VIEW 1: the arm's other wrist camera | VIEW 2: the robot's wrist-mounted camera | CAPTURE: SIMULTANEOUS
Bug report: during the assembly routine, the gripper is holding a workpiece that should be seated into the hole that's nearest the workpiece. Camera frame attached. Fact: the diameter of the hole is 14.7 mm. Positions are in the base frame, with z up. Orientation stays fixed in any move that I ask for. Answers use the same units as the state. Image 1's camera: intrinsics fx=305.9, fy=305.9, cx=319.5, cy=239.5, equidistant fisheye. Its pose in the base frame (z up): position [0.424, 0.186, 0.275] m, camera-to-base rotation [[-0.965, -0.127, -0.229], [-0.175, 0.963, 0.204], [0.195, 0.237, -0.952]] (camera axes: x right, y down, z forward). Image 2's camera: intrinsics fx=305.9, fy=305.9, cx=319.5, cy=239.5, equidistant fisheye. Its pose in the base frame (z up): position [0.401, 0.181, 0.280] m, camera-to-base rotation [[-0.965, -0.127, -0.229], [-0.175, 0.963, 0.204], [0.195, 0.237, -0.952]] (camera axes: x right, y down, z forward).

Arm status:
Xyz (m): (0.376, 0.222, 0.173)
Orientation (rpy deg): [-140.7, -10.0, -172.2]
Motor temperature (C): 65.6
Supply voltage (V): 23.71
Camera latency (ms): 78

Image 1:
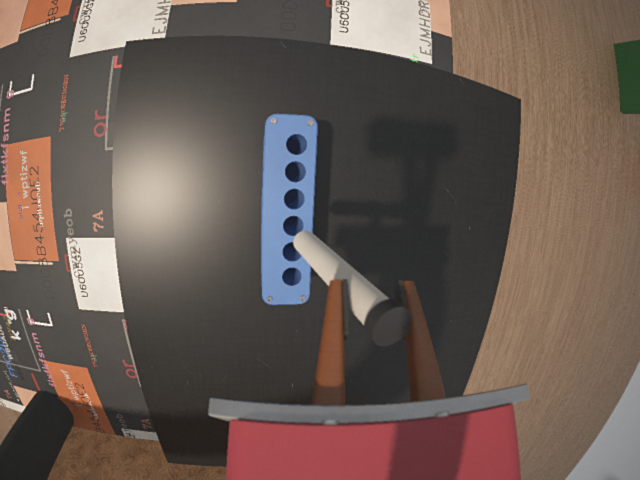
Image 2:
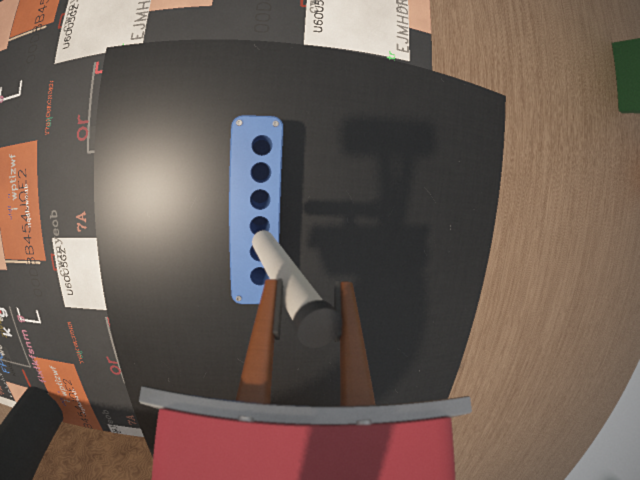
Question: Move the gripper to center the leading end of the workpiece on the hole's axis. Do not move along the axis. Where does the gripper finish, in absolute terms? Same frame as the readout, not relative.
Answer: (0.378, 0.221, 0.173)
